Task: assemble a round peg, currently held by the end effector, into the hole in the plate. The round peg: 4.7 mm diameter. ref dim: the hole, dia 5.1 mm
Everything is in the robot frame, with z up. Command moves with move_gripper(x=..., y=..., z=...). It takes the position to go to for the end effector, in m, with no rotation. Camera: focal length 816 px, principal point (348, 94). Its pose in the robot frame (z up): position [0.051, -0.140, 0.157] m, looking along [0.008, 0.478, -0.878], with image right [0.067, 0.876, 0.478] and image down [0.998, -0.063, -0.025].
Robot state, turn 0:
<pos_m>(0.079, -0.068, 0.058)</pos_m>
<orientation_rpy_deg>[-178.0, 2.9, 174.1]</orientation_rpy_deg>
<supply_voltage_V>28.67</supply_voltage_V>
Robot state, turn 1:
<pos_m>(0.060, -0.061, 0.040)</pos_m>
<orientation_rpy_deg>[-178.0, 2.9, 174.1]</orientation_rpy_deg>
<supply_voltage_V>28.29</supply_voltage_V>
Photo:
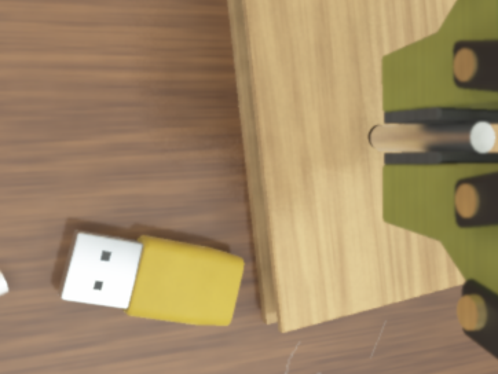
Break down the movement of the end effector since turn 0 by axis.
(-0.019, 0.007, -0.018)

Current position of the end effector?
(0.060, -0.061, 0.040)

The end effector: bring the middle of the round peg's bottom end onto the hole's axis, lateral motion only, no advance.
move_gripper(x=0.061, y=-0.052, z=0.040)
